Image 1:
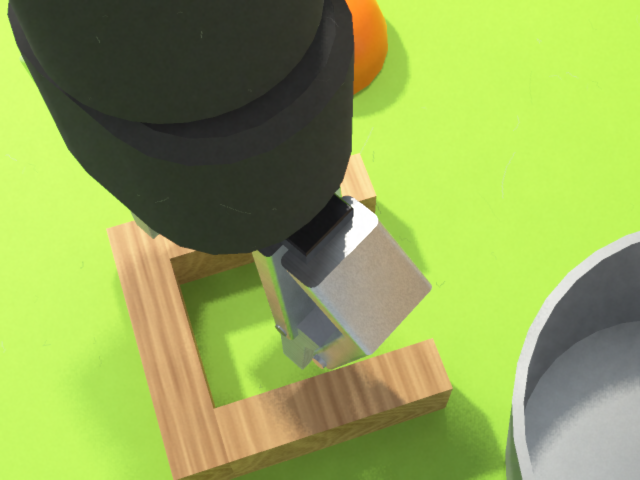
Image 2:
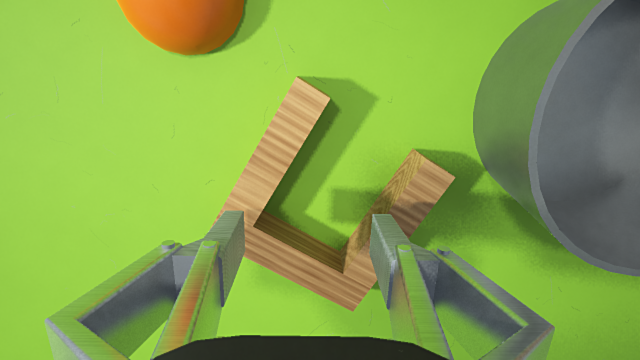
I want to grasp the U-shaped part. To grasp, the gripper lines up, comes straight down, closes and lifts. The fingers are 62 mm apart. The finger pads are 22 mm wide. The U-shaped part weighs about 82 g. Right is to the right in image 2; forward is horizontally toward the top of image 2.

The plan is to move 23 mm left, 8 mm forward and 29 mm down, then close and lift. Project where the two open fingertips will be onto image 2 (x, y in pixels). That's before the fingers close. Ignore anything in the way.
(211, 196) and (322, 199)

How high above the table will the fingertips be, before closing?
20 mm

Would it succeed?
Yes
